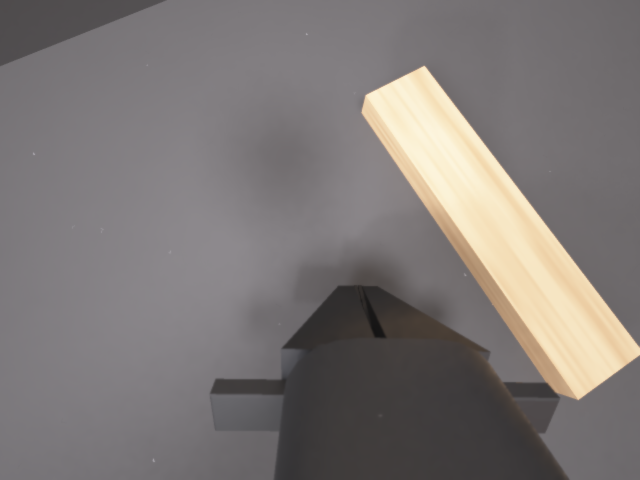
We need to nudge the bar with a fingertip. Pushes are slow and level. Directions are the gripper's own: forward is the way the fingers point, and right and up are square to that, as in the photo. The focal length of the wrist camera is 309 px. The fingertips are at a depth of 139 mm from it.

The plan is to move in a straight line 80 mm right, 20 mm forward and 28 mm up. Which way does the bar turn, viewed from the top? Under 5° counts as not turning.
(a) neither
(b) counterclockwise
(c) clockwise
b
